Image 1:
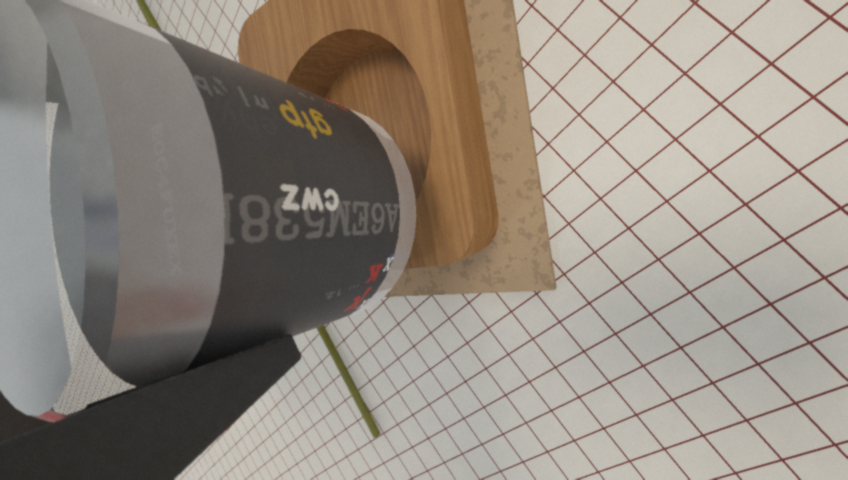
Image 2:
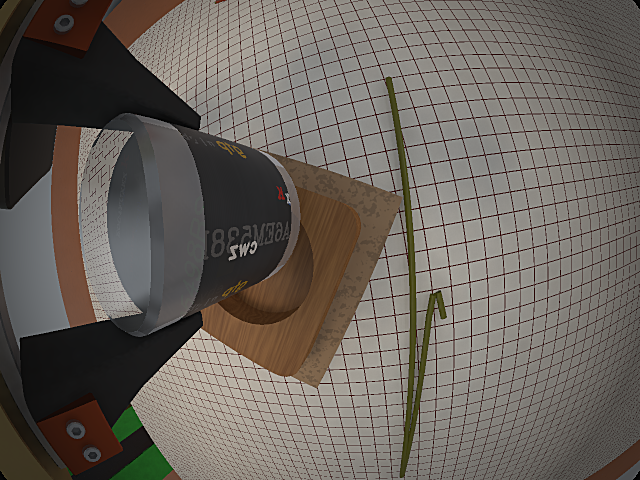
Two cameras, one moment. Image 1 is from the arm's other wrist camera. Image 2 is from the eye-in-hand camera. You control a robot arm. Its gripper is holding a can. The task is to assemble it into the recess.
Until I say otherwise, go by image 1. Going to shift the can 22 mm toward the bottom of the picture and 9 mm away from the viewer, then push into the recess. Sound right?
Not yet. That move goes the wrong way. Tilt the can's tail end 5 deg toward the bottom of the picture and 3 deg away from the viewer, pivoting on its leading end. Move the can 22 mm toward the top of the picture and 9 mm away from the viewer. Then guide it straight in.
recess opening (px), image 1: [341, 144]
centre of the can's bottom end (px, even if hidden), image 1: [332, 214]
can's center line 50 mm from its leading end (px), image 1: [137, 211]
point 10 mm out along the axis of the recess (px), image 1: [318, 141]
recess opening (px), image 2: [248, 261]
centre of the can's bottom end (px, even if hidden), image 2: [241, 216]
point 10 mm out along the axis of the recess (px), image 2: [238, 264]
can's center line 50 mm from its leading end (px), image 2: [147, 223]
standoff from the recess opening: 13 mm
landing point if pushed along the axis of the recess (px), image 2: [255, 216]
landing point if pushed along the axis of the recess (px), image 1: [361, 211]
